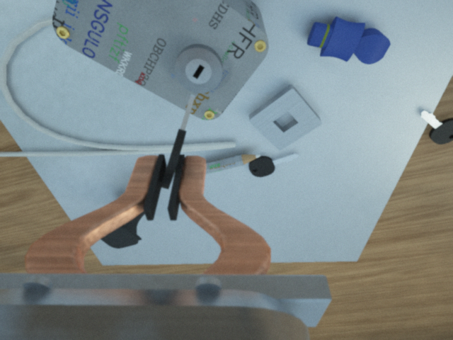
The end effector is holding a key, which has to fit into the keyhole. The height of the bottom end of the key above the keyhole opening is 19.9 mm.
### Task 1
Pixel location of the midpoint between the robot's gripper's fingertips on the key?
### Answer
(172, 159)
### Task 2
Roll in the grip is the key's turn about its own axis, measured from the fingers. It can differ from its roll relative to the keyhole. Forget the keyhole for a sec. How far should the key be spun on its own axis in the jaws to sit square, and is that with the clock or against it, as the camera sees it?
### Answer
19 degrees against the clock
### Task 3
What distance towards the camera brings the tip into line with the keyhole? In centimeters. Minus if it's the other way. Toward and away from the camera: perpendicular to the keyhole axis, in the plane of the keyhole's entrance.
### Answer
0.2
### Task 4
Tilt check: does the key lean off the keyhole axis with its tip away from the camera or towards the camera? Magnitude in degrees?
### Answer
18 deg towards
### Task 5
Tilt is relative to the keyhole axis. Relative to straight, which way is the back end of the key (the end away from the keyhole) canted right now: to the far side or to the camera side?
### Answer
Far side
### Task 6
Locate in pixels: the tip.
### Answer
(192, 96)
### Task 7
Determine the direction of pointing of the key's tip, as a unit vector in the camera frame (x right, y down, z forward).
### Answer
[0.15, -0.84, 0.51]
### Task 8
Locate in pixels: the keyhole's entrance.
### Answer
(198, 71)
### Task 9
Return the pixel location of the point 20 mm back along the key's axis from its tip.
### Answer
(181, 134)
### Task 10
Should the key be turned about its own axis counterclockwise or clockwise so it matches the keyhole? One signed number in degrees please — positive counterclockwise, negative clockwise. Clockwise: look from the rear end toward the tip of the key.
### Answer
-14
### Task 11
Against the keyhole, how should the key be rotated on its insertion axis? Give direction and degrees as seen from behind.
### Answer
Clockwise 14°
